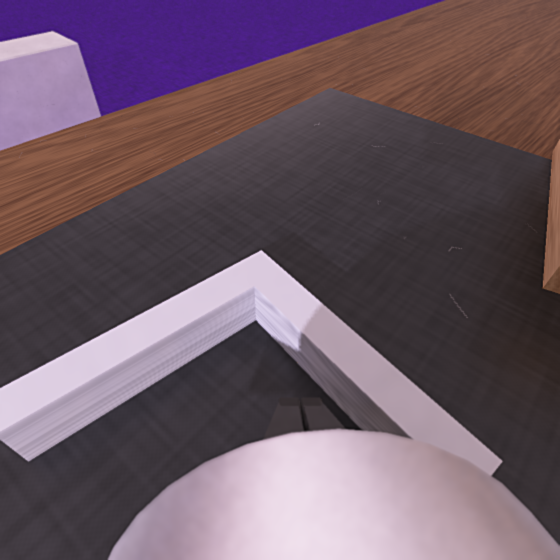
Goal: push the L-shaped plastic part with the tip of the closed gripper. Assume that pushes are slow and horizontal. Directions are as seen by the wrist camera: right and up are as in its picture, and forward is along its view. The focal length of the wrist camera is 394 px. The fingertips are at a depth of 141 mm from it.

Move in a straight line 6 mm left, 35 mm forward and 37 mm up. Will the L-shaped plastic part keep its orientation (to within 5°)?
No
